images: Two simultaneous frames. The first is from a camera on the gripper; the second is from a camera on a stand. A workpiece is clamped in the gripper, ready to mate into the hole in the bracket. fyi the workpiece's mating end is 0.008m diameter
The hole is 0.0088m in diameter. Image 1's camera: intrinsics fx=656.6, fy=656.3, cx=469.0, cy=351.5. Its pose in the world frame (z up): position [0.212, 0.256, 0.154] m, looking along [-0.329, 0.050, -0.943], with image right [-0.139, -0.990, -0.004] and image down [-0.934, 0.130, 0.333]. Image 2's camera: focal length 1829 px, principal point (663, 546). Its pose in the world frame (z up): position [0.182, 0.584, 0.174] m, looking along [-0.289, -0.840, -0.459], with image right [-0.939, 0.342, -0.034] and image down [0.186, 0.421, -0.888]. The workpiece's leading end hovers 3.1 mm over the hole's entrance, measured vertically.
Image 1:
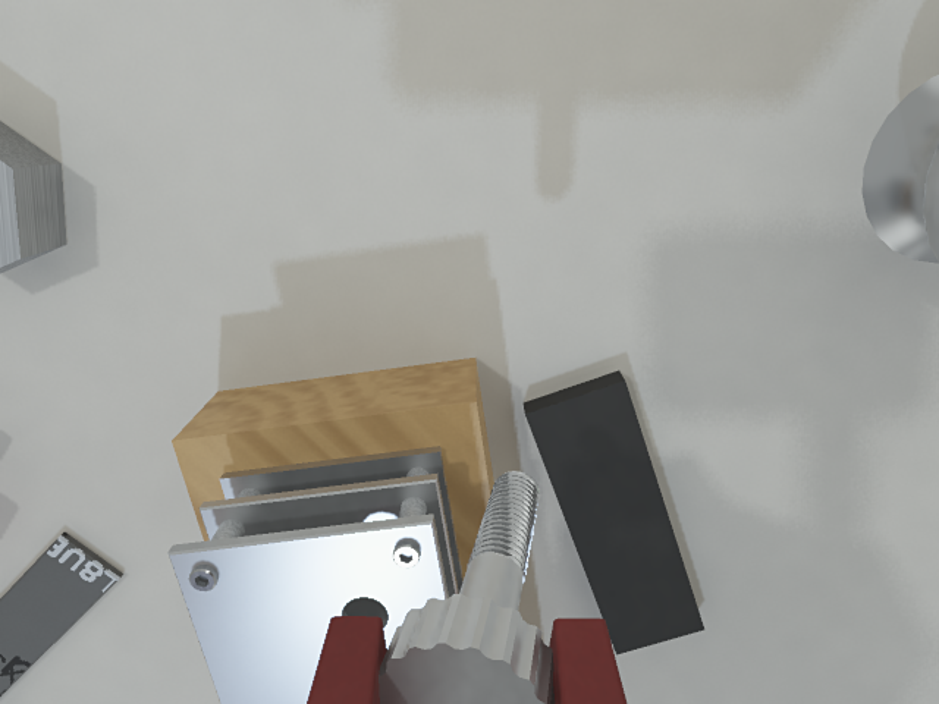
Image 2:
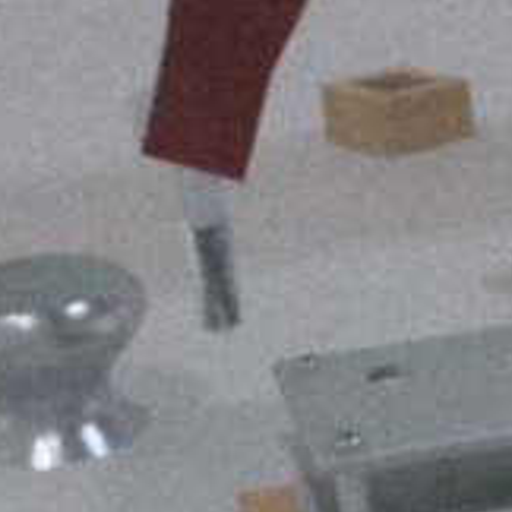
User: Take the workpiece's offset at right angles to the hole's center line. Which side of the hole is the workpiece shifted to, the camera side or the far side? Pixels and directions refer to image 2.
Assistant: The far side, 27.3 mm.
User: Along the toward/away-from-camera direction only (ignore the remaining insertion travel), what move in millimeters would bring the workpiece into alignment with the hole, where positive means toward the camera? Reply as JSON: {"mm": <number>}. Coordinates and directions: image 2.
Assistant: {"mm": 27.3}
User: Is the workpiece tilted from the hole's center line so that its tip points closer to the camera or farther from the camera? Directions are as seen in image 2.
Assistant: Farther
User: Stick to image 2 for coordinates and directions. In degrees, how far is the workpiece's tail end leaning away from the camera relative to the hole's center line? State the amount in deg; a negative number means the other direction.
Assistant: -11
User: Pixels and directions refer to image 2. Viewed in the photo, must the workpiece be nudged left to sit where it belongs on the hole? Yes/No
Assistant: No
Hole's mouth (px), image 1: (365, 616)
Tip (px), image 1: (516, 490)
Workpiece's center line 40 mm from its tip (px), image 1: (467, 685)
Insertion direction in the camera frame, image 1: [0.00, -0.33, 0.94]
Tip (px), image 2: (221, 322)
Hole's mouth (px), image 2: (390, 374)
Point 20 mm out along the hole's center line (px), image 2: (377, 264)
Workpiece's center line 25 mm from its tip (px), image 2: (202, 199)
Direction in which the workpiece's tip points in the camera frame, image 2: [-0.02, 0.79, 0.62]
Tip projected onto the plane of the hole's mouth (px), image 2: (223, 338)
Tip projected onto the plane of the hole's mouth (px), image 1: (515, 481)
